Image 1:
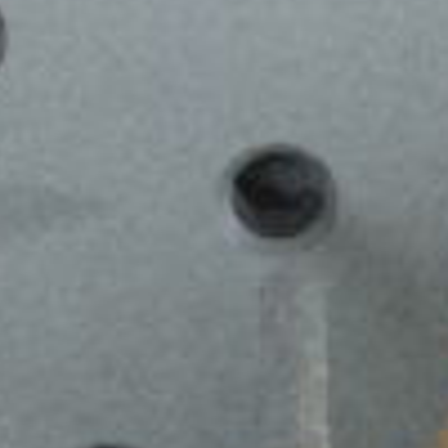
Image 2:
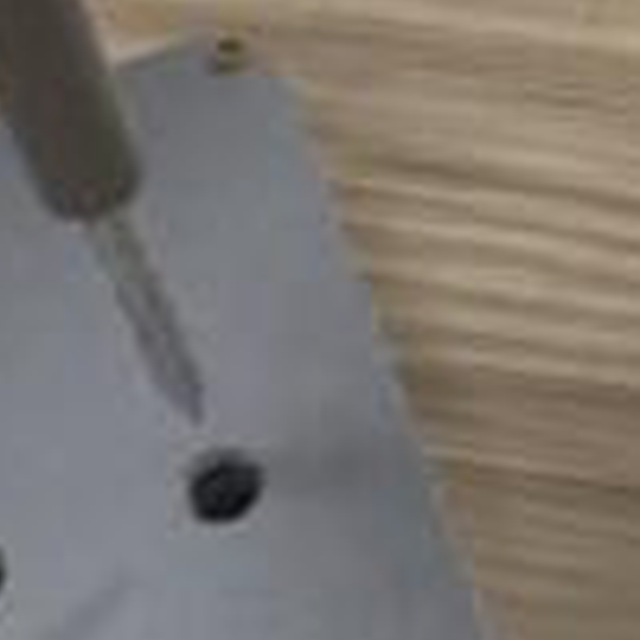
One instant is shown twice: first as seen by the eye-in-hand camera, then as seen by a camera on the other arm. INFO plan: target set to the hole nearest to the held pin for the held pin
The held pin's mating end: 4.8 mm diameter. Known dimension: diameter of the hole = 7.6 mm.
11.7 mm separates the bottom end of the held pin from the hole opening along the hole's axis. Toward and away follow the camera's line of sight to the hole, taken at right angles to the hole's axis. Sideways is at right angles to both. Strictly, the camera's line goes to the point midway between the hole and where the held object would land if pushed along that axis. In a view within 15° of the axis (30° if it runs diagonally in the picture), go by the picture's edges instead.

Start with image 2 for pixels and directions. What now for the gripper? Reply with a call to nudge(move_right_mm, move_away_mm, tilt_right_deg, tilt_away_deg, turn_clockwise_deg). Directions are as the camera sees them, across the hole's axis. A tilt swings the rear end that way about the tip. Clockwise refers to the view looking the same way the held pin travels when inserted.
nudge(-0.8, -0.5, 0, 0, 0)
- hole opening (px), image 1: (277, 201)
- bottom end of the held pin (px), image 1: (289, 260)
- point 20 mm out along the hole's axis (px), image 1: (277, 311)
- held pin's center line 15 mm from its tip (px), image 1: (290, 350)
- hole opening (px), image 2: (220, 486)
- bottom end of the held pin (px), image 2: (198, 420)
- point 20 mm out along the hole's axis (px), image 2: (172, 382)
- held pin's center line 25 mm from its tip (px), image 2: (134, 276)
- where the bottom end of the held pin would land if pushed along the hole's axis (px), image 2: (225, 479)
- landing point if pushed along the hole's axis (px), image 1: (288, 198)
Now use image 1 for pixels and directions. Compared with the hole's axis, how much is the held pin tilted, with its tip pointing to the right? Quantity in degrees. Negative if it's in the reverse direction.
0
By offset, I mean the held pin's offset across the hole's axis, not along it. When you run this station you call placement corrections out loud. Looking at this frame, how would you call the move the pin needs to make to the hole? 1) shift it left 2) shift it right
1
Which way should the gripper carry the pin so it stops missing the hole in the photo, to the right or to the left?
It should carry it to the left.
